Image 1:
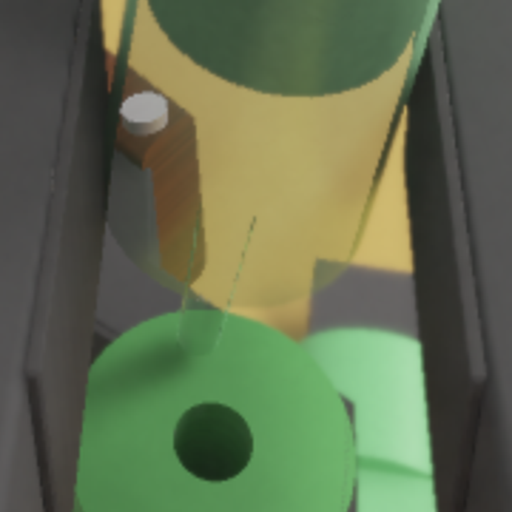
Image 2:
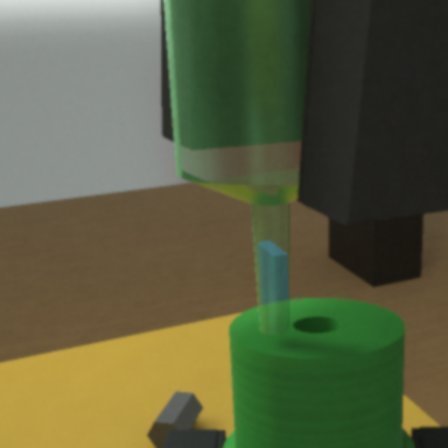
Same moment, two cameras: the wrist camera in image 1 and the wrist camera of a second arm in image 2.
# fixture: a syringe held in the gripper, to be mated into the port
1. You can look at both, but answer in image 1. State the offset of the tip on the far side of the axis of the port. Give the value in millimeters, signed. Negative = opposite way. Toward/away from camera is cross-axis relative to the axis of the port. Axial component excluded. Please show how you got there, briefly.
Image 1: tip at (198, 335), port at (213, 441)
Image 2: tip at (274, 329), port at (316, 324)
Let g be the gap along the axis, d the offset away from image 1's camera, and s the offset to the right in image 1
s ≈ -2.7 mm
In image 1 it looks 5.9 mm out along the axis: 0.51 g + 0.86 d + 0.02 s = 5.9
In image 2 it looks -0.5 mm out along the axis: 0.94 g - 0.15 d + 0.31 s = -0.5
Solving: g = 1.3 mm, d = 6.1 mm
Final answer: 6.1
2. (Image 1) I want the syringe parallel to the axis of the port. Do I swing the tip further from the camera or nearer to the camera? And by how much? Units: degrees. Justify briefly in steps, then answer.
If it were straight, the syringe would be seen about 34° from end-on
It's seen about 34° from end-on
Its rear end leans 34 - 34 = 0°
Final answer: 0°
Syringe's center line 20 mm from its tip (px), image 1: (243, 143)
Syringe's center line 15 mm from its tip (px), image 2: (269, 181)
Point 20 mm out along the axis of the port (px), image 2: (314, 137)
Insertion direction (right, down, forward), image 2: [0.02, 0.95, 0.30]
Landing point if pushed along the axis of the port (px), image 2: (275, 342)
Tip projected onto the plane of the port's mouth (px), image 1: (195, 347)
